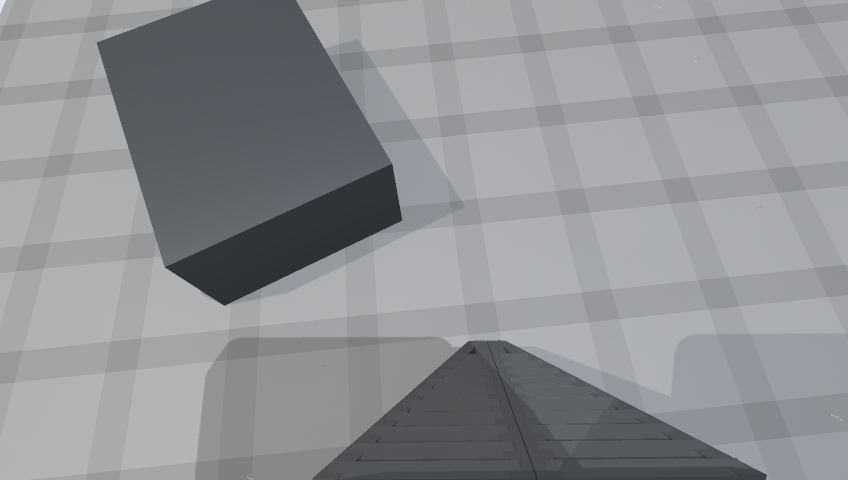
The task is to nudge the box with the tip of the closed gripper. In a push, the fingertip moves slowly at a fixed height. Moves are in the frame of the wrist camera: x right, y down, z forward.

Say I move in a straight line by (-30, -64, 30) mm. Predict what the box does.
It slides, and turns counterclockwise by about 15° (seen from above).
